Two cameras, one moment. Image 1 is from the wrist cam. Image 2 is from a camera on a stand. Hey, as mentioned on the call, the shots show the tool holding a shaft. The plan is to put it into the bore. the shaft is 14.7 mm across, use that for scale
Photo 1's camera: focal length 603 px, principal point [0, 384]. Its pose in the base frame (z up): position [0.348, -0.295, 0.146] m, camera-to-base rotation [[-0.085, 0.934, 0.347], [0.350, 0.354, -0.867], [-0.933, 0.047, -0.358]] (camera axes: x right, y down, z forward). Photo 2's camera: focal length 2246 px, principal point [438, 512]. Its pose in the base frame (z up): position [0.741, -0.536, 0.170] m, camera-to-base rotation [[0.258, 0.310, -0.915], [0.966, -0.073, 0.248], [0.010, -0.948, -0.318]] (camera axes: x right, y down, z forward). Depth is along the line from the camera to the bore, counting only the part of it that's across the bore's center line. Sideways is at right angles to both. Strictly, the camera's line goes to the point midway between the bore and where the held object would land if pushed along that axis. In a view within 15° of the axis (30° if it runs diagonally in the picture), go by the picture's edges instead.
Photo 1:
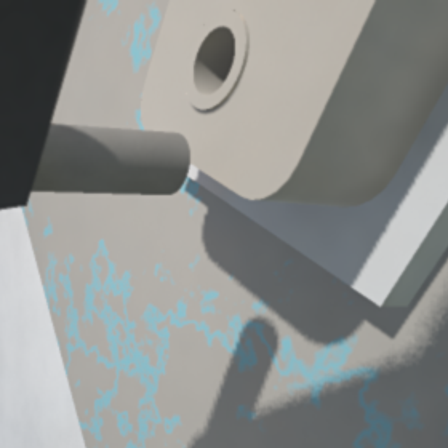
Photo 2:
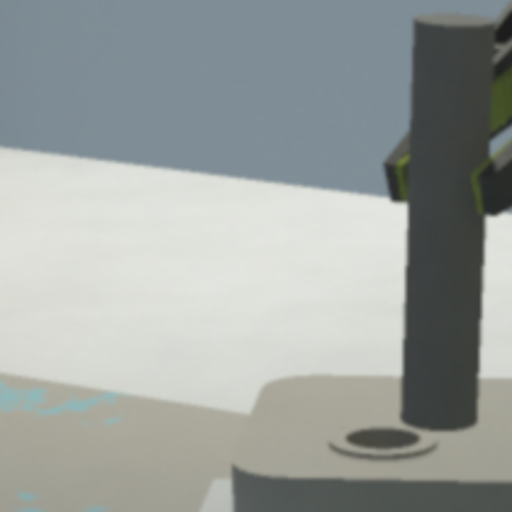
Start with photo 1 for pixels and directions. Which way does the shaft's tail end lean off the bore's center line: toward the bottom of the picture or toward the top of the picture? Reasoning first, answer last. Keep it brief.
Tip at [171, 164]
30 mm back along its center line: [63, 159]
If it were straight, that would be at [62, 153]
The difference has a component of 5.0 px toward the bottom of the picture
At about 4.66 px/mm, that's 5.0 / 4.66 = 1.1 mm
Its tail end leans asin(1.1 / 30) = 2° that way, so its tip points toward the top of the picture
=> Down
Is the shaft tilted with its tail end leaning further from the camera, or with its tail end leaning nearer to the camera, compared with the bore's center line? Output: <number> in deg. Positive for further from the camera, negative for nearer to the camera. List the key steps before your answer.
If it were straight, the shaft would be seen about 55° from end-on
It's seen about 53° from end-on
Its tail end leans 55 - 53 = 2° nearer to the camera, so its tip points further from the camera
=> -2
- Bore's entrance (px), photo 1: [213, 61]
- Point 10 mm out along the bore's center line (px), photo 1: [179, 55]
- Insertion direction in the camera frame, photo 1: [0.93, -0.05, 0.36]
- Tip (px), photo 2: [438, 419]
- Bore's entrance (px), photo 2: [382, 438]
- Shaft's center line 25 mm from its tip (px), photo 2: [443, 291]
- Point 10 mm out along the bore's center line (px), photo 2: [383, 390]
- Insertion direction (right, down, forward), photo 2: [-0.01, 0.95, 0.32]
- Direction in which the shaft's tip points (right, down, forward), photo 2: [-0.04, 0.94, 0.35]
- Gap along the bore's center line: 10.6 mm
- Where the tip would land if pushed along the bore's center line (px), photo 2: [438, 472]
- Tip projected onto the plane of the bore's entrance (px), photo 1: [205, 168]
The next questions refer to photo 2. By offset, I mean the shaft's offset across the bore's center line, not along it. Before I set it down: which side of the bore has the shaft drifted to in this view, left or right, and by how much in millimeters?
Right, 10.9 millimeters
